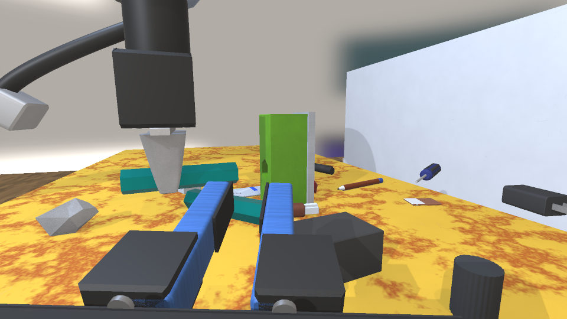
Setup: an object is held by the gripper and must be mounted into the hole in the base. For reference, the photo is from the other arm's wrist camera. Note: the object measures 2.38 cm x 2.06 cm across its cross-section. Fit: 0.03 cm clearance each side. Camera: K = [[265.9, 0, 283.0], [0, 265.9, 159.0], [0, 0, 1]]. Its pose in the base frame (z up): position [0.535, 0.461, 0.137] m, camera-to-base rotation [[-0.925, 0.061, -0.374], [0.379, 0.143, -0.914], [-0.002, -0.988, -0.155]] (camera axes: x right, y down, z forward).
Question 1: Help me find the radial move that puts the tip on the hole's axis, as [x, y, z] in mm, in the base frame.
[0.0, 1.6, 1.5]

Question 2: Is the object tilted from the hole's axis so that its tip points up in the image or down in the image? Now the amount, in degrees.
Up, 0.3°

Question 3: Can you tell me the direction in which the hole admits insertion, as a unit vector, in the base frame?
[-1.00, 0.00, 0.00]

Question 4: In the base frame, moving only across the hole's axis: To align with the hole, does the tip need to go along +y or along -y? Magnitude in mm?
Hard to tell from this view: probably between 5.0 mm -y and 9.0 mm +y. A closer look or another angle would help.
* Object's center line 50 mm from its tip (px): (188,176)

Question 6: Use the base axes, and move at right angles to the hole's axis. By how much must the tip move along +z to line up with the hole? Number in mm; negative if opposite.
1.5

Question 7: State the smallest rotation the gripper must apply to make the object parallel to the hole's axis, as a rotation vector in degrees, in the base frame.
[0, 0, -3]
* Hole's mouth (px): (264,169)
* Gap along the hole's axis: 33.2 mm

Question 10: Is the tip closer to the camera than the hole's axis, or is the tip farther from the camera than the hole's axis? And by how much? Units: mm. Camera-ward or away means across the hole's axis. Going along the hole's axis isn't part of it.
Can't tell exactly from this view: somewhere between 2.0 mm closer and 14.0 mm farther. I'd look again from closer, or from another side.
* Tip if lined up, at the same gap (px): (236,171)
